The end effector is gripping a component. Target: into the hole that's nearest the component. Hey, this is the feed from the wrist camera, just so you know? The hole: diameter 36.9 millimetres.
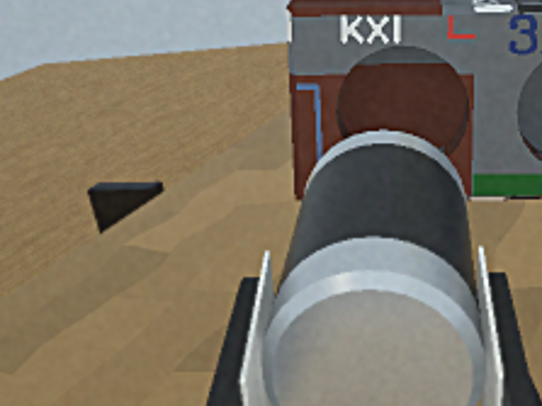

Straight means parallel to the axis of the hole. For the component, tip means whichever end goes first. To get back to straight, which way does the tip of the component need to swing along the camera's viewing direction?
Away from the camera
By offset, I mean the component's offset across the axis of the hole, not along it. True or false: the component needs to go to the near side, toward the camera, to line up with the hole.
True
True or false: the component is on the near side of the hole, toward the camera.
False
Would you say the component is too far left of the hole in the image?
Yes
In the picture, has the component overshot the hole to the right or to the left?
It has overshot to the left.
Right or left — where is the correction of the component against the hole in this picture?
Right
